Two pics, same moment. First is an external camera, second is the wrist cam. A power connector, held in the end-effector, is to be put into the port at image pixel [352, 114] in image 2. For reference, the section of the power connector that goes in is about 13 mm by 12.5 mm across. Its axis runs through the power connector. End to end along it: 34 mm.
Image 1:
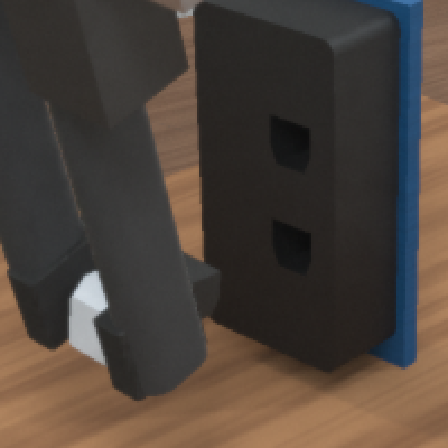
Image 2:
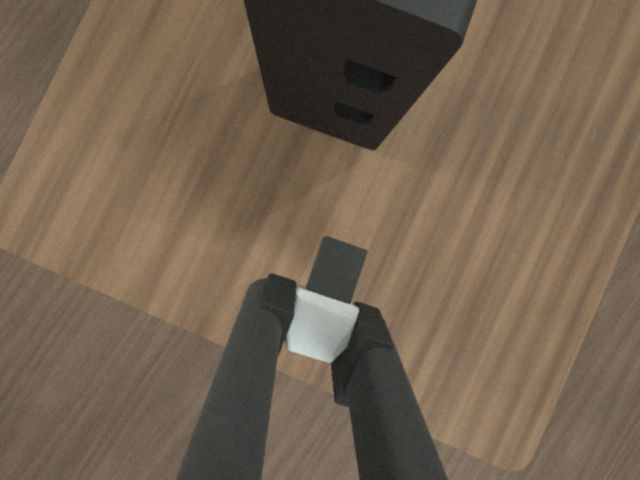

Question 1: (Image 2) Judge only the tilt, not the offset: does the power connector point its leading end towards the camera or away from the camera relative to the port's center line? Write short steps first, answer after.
Leading end at (343, 243)
30 mm back along its center line: (311, 337)
If it were straight, that would be at (311, 336)
The difference has a component of 1.3 px towards the camera
At about 0.77 px/mm, that's 1.3 / 0.77 = 1.7 mm
Its tail end leans asin(1.7 / 30) = 3° that way, so its leading end points away from the camera
So: away
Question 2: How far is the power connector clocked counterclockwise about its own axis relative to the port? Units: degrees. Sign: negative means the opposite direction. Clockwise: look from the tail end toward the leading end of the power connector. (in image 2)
-5
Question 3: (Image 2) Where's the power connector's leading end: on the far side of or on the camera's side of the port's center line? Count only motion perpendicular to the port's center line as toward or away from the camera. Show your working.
Image 2: leading end at (343, 243), port at (352, 114)
Image 1: leading end at (199, 283), port at (291, 248)
Let g be the gap along the axis, d the offset away from image 2's camera, and s the offset to the right in image 2
s ≈ 10.7 mm
In image 2 it looks 36.3 mm out along the axis: 0.94 g + 0.34 d - 0.01 s = 36.3
In image 1 it looks -2.4 mm across the axis (down is positive): 0.83 d + 0.55 s = -2.4
Solving: g = 42.3 mm, d = -10.0 mm
So: camera's side
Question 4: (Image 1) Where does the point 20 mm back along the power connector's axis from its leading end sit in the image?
(137, 311)
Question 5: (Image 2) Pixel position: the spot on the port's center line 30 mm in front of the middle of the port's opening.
(323, 198)
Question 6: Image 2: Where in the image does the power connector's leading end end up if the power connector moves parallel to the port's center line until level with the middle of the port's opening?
(387, 114)
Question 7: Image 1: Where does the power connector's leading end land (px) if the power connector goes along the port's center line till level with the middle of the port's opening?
(321, 221)
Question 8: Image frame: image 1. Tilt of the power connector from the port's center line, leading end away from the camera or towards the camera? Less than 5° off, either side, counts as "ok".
ok
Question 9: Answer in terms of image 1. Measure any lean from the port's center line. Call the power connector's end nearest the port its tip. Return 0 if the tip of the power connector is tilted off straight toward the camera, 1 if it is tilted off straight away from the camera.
1
